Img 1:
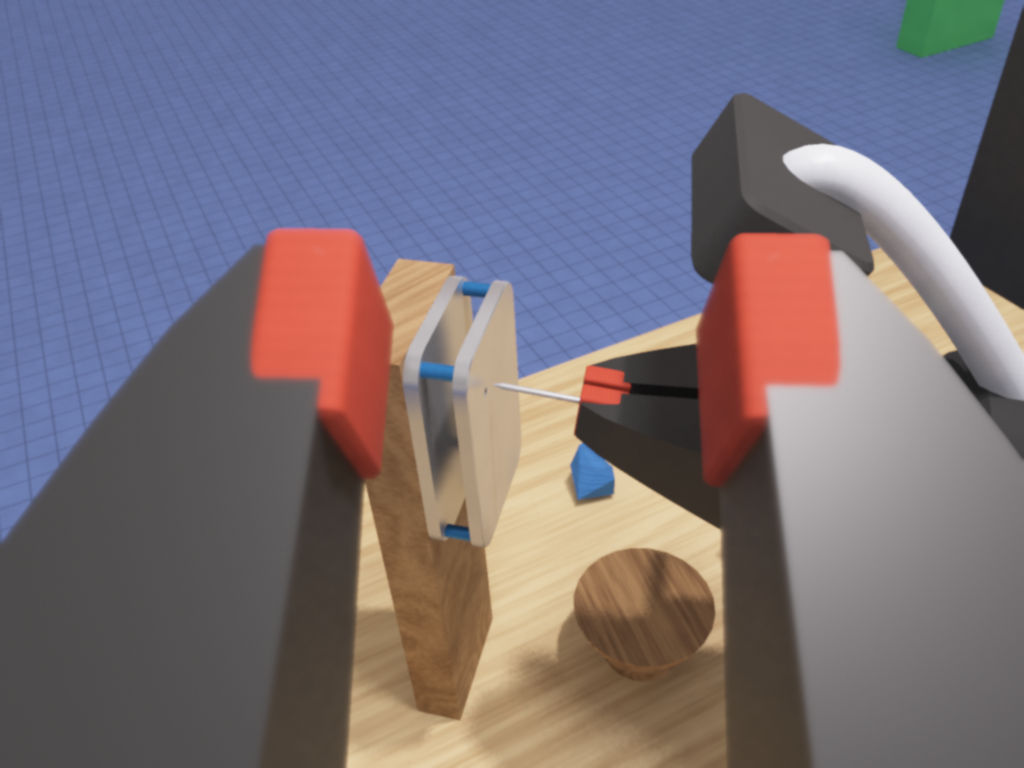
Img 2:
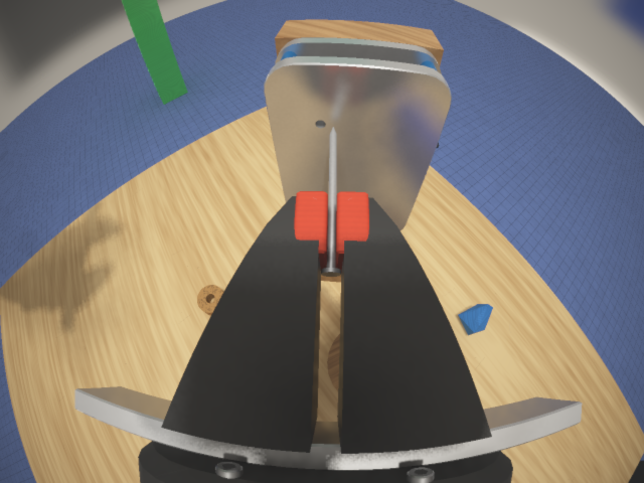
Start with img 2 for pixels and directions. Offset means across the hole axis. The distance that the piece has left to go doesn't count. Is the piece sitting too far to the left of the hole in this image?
No
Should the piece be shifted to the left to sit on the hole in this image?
Yes
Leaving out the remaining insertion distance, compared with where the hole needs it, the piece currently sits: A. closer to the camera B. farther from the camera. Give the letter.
A
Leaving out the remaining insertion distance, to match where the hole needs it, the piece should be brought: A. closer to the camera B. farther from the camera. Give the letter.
B
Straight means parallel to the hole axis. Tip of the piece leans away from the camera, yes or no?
No
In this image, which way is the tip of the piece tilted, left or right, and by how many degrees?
Left, 4 degrees
